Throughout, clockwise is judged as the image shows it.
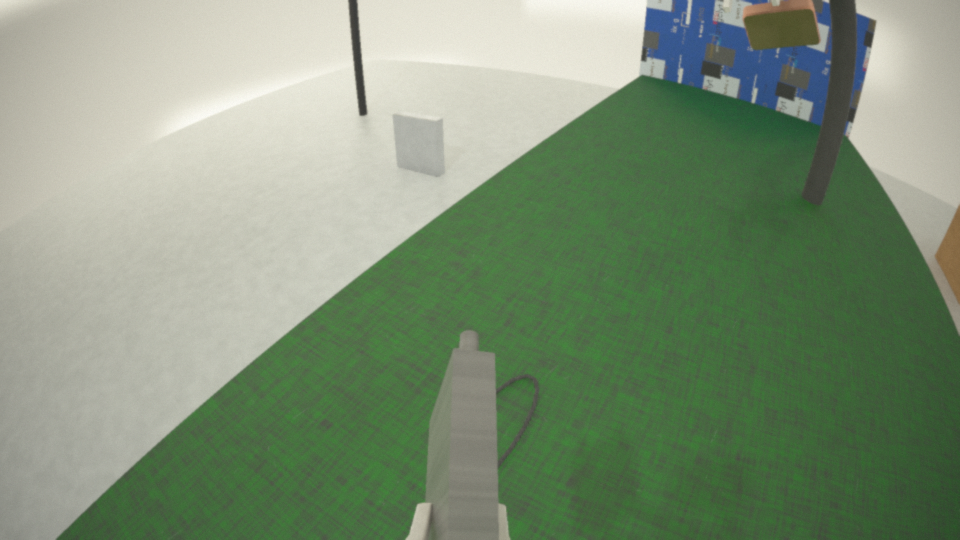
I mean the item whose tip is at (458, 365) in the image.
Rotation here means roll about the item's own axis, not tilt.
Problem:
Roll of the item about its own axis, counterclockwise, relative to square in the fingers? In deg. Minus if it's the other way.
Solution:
-13
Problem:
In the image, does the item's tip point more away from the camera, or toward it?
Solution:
Away
